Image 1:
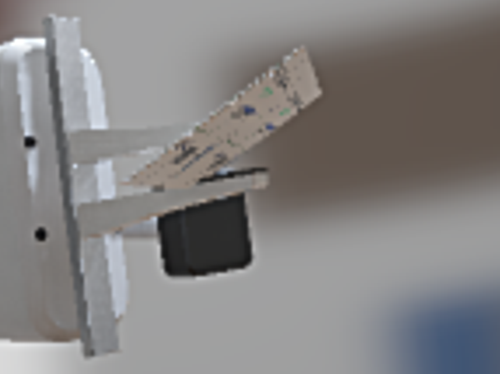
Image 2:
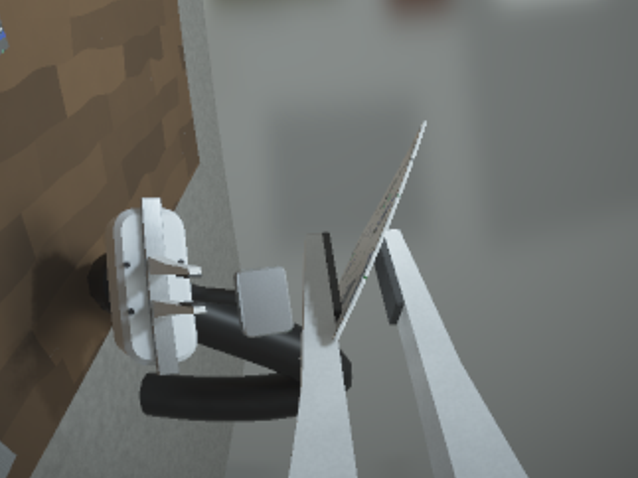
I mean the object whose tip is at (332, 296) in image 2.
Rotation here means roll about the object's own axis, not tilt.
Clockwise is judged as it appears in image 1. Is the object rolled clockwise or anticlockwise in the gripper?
Anticlockwise

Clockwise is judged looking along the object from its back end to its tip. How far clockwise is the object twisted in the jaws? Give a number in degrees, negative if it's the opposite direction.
28
